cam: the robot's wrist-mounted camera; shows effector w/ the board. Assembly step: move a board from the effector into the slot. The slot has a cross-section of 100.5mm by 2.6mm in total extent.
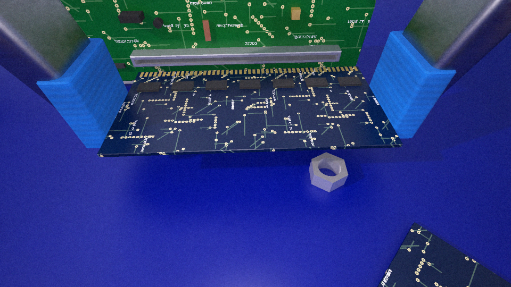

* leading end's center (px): (248, 70)
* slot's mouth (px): (236, 59)
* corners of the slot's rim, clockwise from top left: (137, 59), (334, 54), (333, 59), (139, 64)
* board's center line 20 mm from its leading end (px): (249, 97)
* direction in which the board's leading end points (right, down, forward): [-0.04, -0.74, 0.67]

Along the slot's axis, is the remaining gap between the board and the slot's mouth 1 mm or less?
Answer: no
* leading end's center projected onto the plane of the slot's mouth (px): (248, 56)

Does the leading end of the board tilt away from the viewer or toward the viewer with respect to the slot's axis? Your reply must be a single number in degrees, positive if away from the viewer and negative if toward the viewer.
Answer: 0

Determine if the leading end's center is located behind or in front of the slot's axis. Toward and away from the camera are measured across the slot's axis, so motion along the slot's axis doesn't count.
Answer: in front

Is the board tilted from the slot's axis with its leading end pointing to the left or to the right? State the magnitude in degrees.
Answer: 0°

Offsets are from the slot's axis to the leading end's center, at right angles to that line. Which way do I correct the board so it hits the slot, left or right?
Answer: left

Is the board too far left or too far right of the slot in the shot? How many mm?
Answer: Right, 5.8 mm
